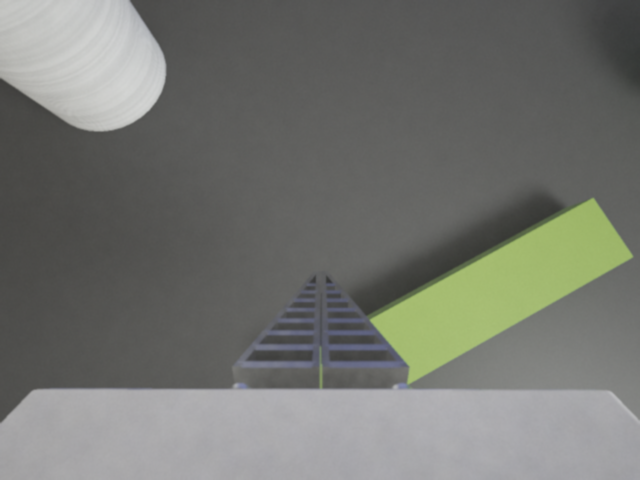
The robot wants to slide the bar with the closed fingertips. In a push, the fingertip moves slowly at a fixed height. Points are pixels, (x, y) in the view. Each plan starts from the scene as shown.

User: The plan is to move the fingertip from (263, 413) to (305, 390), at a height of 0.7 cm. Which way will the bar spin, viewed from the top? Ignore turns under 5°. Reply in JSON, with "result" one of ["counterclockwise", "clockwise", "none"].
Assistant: {"result": "none"}

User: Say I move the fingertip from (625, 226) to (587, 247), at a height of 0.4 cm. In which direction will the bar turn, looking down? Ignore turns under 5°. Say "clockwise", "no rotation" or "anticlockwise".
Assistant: no rotation

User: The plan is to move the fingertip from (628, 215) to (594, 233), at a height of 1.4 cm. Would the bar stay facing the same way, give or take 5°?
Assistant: Yes.

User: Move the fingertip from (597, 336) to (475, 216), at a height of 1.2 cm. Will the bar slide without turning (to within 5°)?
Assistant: No.

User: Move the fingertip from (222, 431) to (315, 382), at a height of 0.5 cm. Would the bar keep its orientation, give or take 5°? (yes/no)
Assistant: yes
